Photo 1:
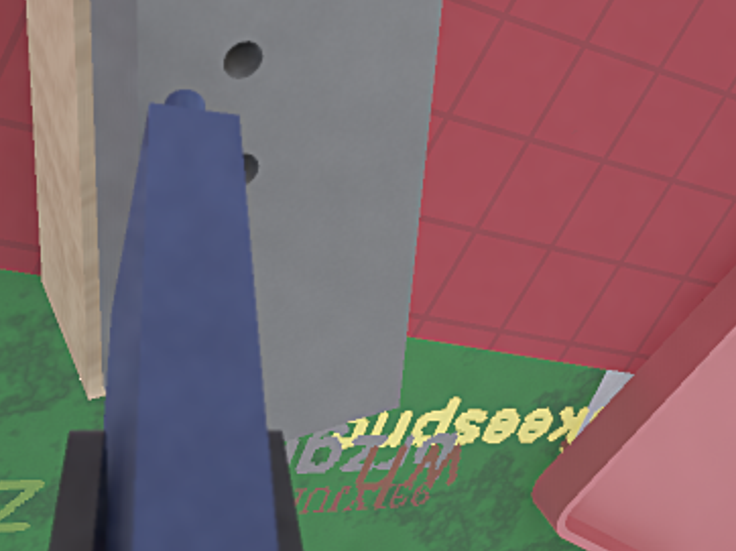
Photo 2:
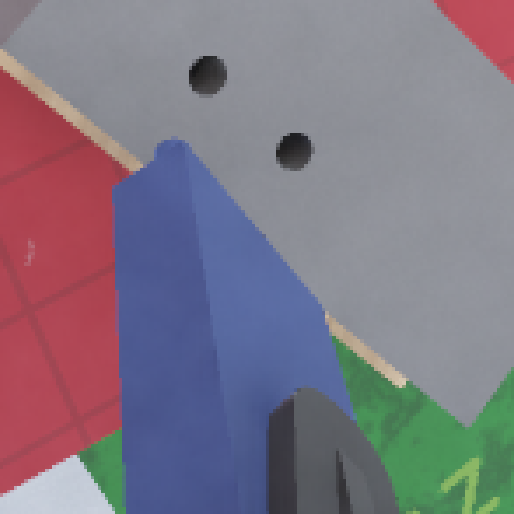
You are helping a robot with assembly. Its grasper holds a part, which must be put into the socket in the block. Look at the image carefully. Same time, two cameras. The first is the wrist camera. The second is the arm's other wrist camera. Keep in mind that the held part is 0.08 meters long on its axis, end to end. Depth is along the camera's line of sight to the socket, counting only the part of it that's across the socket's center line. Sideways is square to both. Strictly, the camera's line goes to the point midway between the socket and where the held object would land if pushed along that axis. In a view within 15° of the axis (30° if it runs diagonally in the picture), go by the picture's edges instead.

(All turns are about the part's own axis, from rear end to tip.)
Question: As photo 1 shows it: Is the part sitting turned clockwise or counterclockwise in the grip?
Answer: Clockwise
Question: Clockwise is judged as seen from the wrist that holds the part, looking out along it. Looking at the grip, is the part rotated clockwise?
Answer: Yes
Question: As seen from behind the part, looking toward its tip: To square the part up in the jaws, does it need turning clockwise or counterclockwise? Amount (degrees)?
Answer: Counterclockwise, 9°
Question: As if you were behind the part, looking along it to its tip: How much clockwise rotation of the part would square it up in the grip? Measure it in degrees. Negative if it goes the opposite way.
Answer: -9
